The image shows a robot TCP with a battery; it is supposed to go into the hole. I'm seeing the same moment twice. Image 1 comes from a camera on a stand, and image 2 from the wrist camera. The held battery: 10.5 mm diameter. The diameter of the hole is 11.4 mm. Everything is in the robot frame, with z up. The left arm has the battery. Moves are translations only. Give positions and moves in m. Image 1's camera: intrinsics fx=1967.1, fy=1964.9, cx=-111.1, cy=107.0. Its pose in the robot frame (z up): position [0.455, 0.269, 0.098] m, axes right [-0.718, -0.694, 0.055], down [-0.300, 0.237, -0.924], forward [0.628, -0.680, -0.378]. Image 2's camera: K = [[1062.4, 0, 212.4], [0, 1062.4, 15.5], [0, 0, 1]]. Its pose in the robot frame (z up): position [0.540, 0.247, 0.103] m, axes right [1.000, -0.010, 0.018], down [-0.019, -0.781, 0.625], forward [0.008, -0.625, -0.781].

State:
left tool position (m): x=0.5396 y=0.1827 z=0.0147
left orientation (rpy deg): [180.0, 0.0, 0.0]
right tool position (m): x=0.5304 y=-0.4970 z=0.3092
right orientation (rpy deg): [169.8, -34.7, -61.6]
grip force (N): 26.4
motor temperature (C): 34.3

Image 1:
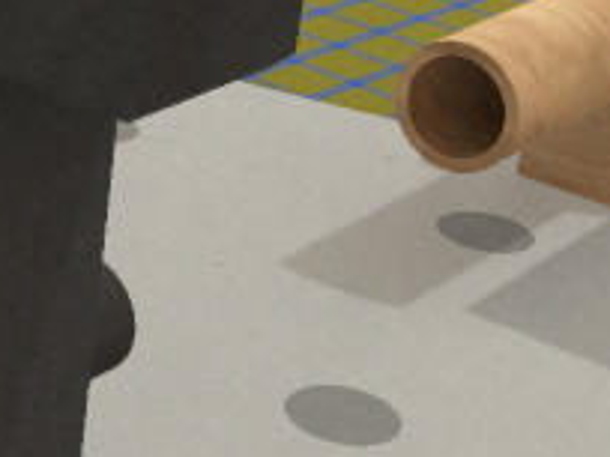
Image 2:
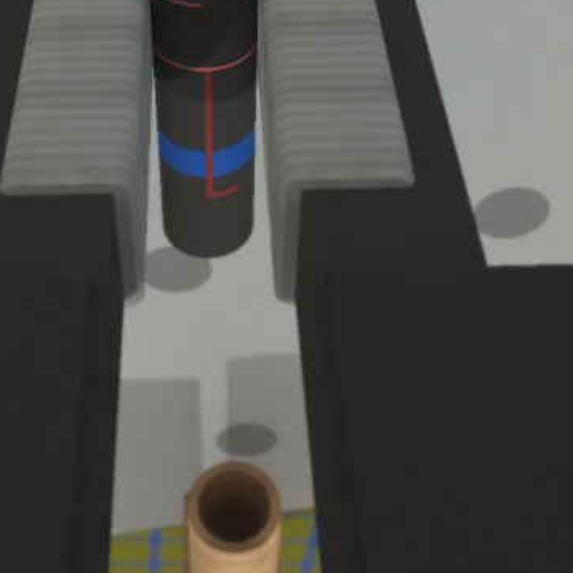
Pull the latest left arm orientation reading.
[180.0, 0.0, 0.0]
